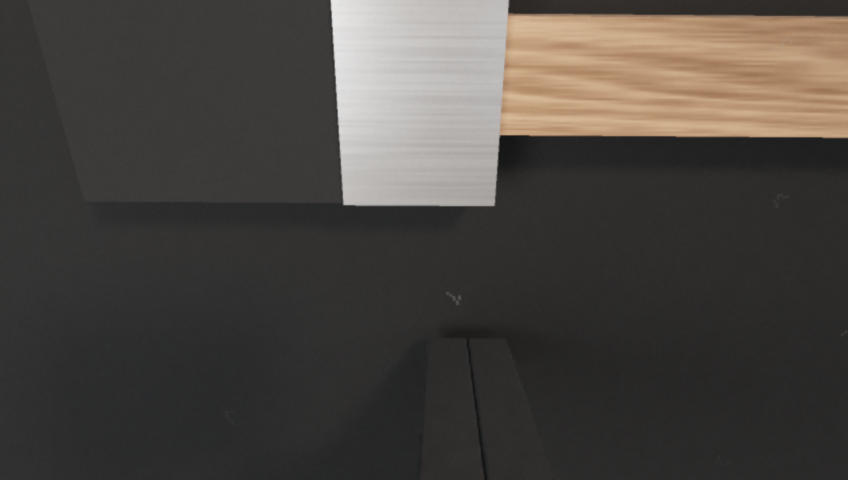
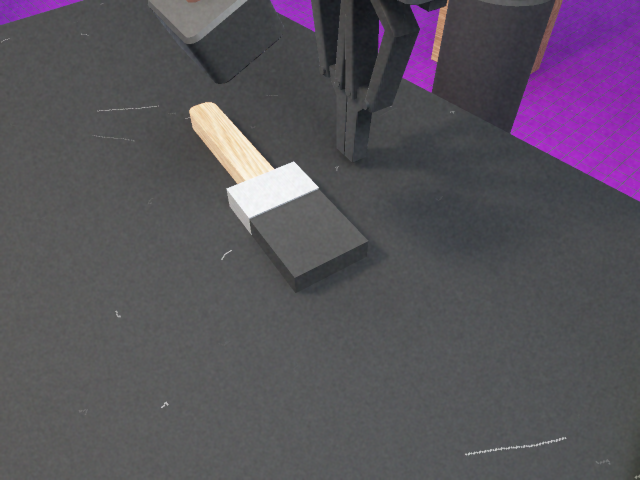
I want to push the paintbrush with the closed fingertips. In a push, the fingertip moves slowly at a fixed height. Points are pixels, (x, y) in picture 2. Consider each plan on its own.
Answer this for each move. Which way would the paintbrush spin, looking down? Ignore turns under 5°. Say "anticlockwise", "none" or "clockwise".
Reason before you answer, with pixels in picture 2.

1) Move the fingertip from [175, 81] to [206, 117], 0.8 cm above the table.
Center of mass: [267, 190]
The line of the push goes through the center of mass.
That leaves almost no lever to turn it.
Answer: none

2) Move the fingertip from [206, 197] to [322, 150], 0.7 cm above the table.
Center of mass: [267, 190]
Looking along the push, its line passes 1.2 cm left of the center of mass.
Pushing on the left turns it clockwise.
Answer: clockwise

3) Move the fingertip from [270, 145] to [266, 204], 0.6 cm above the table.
Center of mass: [267, 190]
The line of the push goes through the center of mass.
That leaves almost no lever to turn it.
Answer: none
